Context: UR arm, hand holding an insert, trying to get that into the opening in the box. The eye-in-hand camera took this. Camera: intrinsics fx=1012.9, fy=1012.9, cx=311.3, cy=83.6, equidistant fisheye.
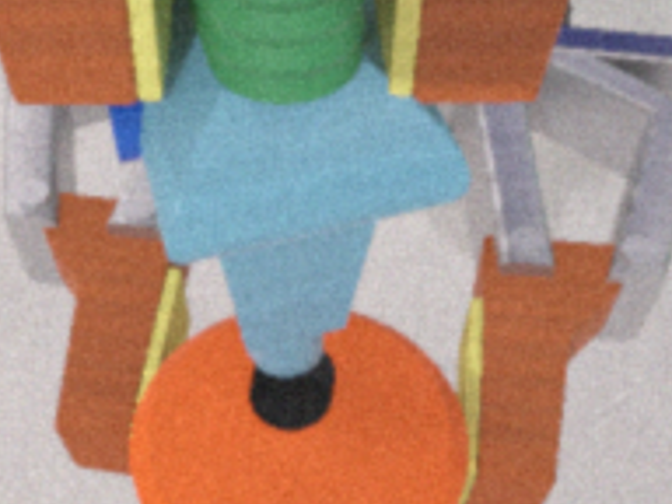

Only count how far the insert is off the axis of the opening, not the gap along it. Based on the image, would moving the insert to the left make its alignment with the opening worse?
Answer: Yes
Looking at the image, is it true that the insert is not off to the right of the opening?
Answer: Yes
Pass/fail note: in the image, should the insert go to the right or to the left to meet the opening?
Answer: To the right
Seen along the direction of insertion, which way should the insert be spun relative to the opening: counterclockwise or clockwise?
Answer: It should be spun clockwise.
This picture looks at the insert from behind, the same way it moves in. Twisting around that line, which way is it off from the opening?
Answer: Counterclockwise.
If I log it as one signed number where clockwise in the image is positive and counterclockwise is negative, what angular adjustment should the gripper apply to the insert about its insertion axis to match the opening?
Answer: 24°
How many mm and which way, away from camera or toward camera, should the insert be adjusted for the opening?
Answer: 1.5 mm toward the camera.
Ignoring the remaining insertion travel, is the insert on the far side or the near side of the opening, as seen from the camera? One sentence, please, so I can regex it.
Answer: It is on the far side.
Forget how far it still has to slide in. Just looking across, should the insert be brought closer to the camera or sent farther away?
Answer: closer
